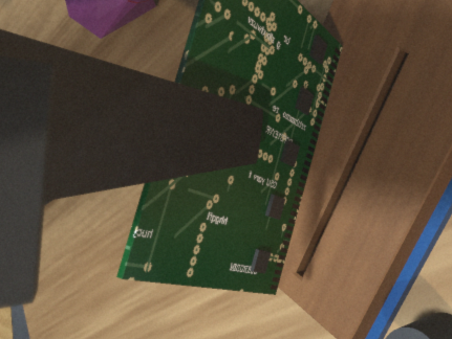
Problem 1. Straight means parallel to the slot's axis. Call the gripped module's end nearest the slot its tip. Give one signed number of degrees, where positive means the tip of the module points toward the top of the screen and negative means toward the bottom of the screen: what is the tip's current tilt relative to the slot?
-13
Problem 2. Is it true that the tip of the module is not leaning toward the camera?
Yes
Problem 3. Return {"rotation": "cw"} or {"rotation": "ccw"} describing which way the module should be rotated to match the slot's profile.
{"rotation": "cw"}
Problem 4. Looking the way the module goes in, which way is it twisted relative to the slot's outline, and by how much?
Counterclockwise, 20°
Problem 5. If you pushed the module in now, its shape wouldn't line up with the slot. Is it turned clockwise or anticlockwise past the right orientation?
It's turned anticlockwise past it.
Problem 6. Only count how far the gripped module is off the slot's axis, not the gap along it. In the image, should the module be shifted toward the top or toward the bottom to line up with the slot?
Toward the bottom
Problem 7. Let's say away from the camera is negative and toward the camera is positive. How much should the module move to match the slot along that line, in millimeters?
+5.0 mm
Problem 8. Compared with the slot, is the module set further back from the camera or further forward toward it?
Further back
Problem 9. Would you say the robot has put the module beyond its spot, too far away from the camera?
Yes
